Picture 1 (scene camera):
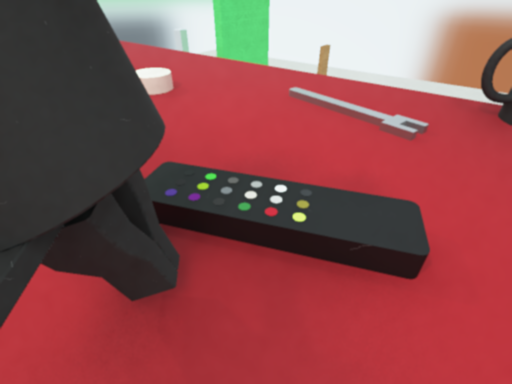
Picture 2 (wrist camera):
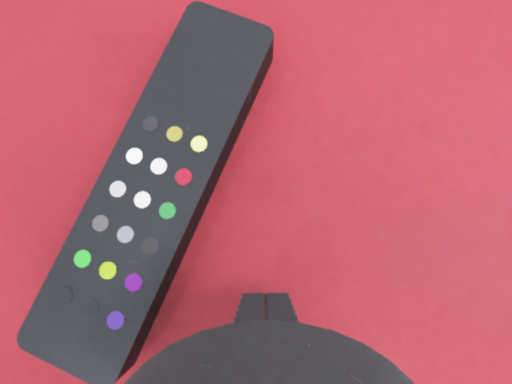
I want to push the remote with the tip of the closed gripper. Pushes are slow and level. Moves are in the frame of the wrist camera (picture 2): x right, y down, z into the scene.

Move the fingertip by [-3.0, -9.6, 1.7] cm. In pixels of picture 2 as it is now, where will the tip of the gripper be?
[199, 98]

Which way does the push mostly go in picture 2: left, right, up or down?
up

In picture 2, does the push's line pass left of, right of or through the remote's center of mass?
Right of it

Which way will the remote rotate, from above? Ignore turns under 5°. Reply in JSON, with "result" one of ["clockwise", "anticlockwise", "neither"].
{"result": "anticlockwise"}
